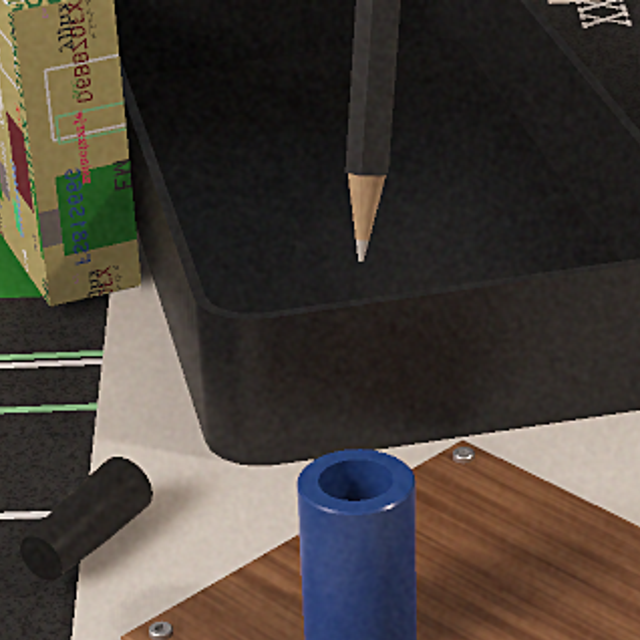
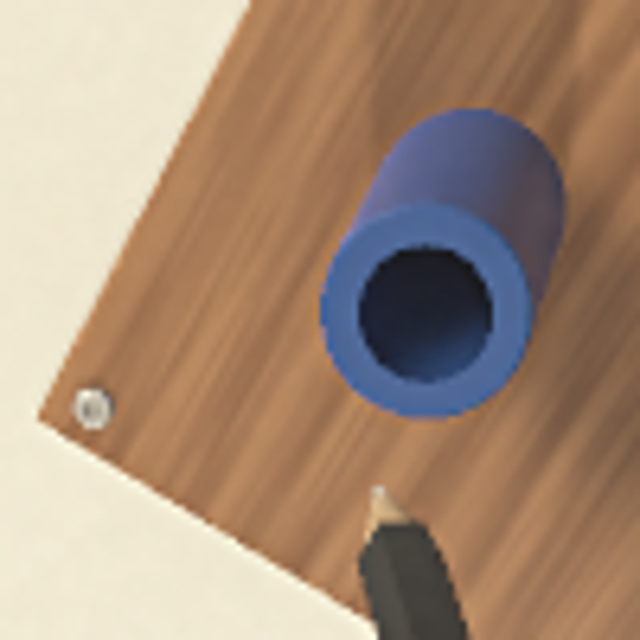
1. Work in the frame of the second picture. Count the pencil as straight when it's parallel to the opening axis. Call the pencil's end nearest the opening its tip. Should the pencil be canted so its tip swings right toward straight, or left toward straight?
Right
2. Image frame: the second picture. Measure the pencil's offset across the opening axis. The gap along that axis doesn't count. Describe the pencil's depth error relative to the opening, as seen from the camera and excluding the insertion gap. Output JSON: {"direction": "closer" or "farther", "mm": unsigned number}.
{"direction": "farther", "mm": 0.9}
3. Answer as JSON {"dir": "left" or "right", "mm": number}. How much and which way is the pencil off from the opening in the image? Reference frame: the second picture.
{"dir": "right", "mm": 2.1}
